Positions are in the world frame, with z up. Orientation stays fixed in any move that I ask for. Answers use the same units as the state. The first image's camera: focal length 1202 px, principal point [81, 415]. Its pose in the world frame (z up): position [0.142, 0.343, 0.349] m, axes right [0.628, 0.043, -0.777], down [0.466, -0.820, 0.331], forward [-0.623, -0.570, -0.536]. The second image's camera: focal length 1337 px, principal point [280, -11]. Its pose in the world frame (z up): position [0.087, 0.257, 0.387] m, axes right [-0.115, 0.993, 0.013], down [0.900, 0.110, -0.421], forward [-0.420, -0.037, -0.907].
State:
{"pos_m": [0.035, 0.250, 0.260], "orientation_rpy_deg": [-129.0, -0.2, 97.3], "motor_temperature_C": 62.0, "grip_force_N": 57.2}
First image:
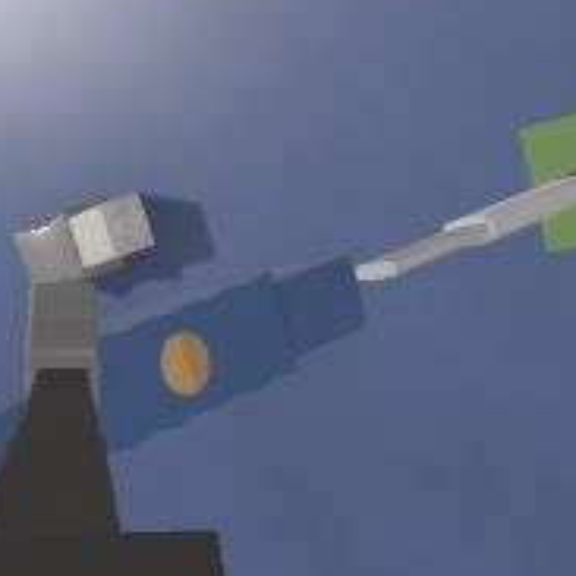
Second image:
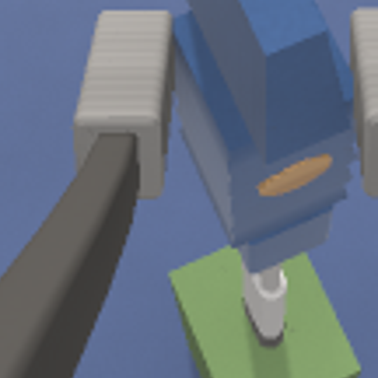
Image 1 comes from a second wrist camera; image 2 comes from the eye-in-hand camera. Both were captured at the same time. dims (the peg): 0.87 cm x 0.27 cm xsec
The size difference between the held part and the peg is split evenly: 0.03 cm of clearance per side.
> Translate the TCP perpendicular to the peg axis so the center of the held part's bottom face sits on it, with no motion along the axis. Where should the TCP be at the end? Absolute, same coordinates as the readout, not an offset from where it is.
[0.035, 0.250, 0.260]

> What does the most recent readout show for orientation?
[-129.0, -0.2, 97.3]
